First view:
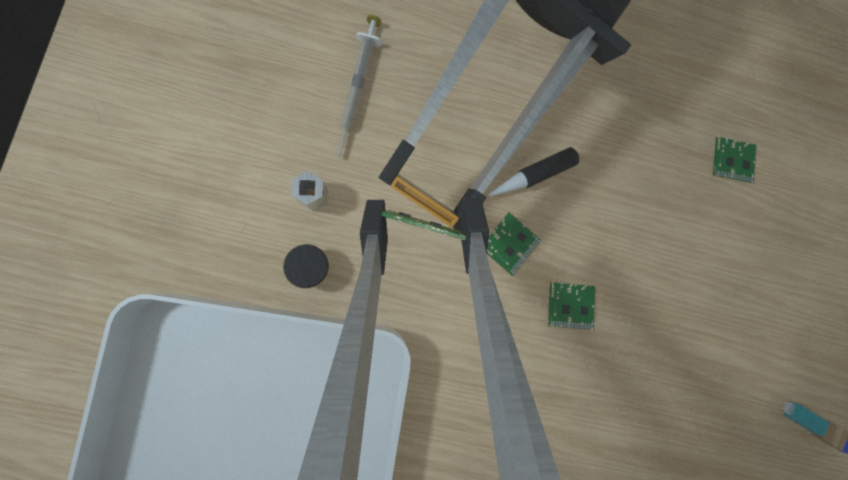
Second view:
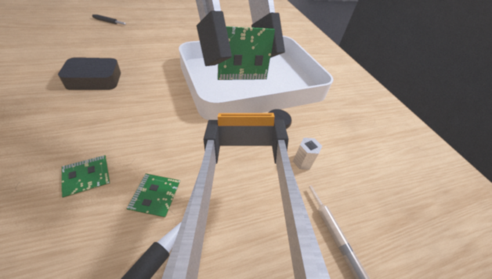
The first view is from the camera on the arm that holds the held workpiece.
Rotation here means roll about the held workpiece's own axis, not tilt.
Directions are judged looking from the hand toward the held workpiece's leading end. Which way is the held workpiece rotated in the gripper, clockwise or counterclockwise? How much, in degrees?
Clockwise, 17 degrees
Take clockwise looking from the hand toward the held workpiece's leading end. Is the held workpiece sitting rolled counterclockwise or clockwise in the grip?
Clockwise
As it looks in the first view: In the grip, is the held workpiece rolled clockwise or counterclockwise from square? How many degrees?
Clockwise, 17 degrees
